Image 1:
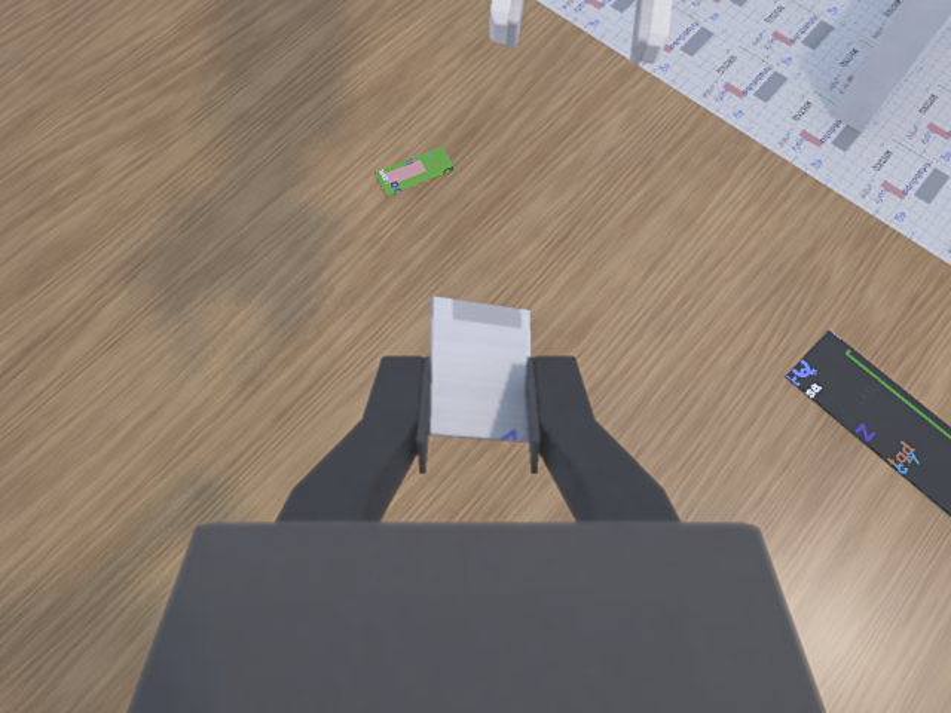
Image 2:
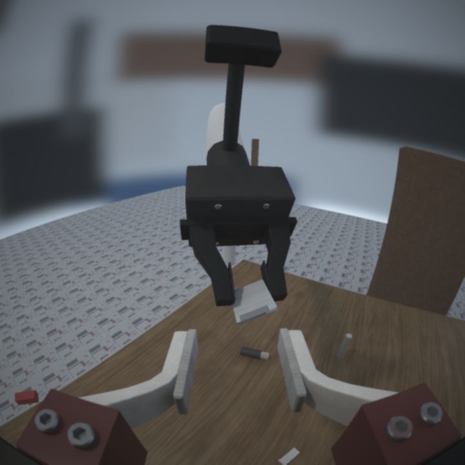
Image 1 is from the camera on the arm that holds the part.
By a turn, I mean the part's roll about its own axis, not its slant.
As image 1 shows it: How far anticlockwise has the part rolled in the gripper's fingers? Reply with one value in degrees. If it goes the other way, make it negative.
-21
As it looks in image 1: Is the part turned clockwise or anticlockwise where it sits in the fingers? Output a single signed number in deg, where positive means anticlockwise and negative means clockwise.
-21
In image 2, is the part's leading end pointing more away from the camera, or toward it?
Toward
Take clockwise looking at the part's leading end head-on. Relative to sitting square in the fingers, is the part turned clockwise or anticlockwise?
Anticlockwise
